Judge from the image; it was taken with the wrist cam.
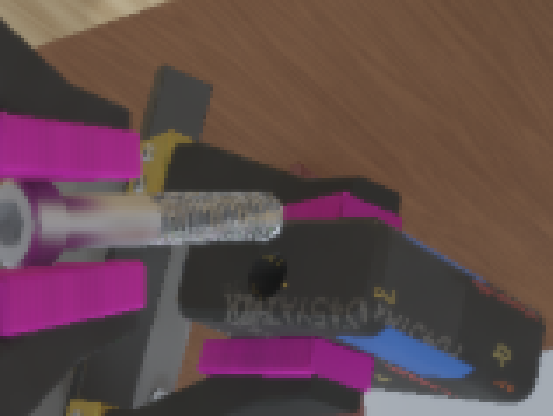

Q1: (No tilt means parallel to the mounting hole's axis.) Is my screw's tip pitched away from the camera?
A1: Yes.
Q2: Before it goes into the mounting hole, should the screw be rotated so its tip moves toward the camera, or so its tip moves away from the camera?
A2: It should be rotated so its tip moves toward the camera.
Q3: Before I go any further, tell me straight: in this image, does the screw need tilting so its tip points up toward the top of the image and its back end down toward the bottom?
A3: No
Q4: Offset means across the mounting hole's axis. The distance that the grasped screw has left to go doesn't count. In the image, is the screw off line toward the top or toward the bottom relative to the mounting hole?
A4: Toward the top
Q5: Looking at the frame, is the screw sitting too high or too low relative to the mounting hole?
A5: Too high
